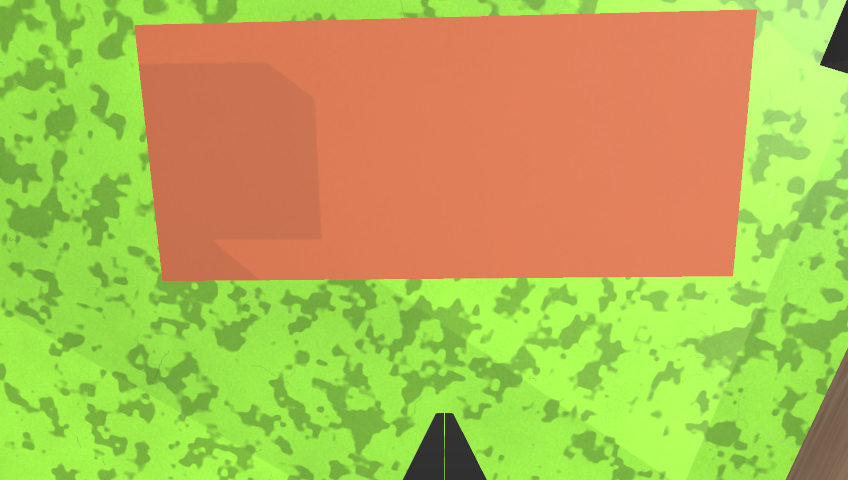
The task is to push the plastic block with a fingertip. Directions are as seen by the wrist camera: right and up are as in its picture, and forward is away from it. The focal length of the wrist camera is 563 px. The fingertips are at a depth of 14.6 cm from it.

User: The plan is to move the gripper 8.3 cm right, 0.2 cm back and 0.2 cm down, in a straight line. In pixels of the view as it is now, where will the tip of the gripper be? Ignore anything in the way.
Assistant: (768, 429)

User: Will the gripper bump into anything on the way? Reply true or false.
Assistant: false
